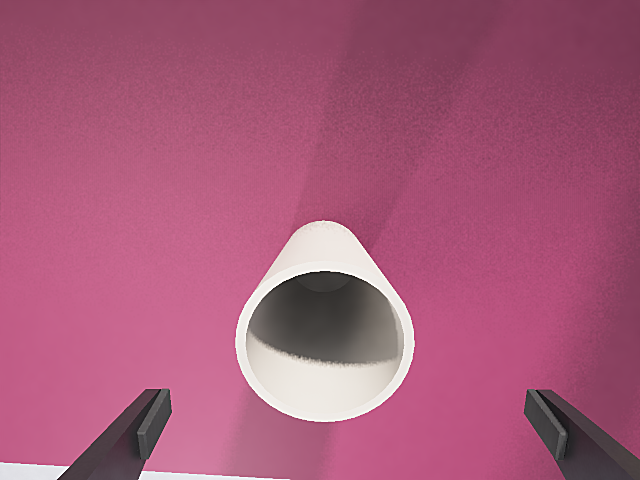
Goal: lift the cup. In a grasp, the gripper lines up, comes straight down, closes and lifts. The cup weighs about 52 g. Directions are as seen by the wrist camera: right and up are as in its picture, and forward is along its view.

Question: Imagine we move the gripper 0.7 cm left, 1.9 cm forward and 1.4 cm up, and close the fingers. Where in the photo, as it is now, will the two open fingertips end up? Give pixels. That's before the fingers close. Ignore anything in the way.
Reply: [169, 341] and [480, 341]

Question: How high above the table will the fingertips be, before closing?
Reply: 9.2 cm

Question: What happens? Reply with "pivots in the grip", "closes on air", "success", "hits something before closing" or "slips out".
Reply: success

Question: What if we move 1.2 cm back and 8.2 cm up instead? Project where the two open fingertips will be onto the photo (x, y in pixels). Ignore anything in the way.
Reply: [158, 128] and [543, 129]

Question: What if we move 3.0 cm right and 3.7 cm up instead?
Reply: [267, 281] and [620, 281]
